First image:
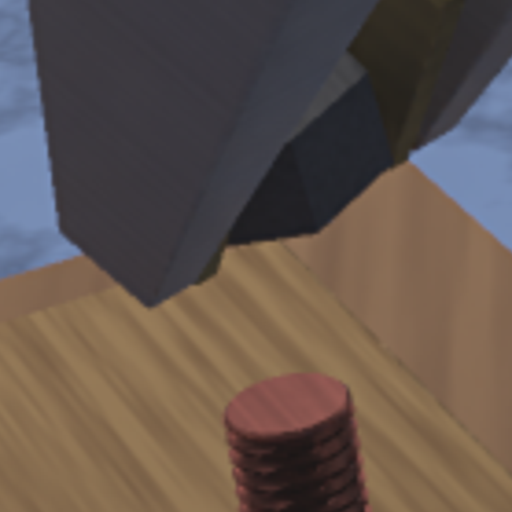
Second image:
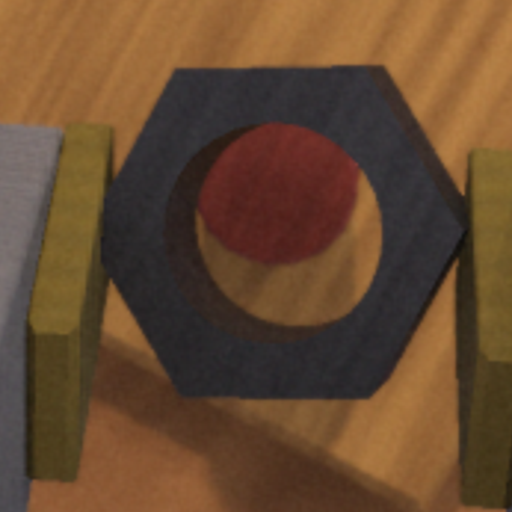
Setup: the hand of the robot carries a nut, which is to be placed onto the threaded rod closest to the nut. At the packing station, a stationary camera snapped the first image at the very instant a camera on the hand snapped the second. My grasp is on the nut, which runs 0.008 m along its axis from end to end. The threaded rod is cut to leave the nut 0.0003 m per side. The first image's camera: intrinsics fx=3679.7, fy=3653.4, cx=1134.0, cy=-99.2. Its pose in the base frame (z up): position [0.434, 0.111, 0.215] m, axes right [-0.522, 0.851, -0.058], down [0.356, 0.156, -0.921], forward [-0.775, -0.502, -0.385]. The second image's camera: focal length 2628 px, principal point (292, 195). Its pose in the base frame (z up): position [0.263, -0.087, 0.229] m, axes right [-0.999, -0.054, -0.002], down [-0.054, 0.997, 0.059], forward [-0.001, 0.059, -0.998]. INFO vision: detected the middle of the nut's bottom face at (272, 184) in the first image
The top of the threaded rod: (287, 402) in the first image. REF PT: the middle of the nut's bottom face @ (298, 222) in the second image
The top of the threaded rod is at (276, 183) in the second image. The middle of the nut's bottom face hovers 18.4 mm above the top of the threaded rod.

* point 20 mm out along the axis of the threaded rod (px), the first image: (247, 170)
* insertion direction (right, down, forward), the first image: [0.06, 0.92, 0.38]
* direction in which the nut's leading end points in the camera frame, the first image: [0.14, 0.86, 0.50]
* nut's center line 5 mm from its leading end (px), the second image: (283, 228)
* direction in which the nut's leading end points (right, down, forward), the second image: [0.15, -0.05, 0.99]
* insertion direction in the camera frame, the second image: [0.00, -0.06, 1.00]
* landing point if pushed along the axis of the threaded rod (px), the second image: (298, 200)
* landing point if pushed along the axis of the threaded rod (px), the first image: (308, 397)

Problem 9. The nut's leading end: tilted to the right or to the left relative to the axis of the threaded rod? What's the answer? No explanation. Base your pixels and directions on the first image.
right

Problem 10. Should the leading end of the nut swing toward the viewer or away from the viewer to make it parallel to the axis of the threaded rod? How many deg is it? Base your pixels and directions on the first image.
toward, 6 degrees

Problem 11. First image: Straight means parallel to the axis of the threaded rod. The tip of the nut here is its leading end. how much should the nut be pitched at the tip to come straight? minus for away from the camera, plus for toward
+6°

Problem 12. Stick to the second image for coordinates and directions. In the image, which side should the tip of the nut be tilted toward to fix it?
Left

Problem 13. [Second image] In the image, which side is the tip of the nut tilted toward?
Right
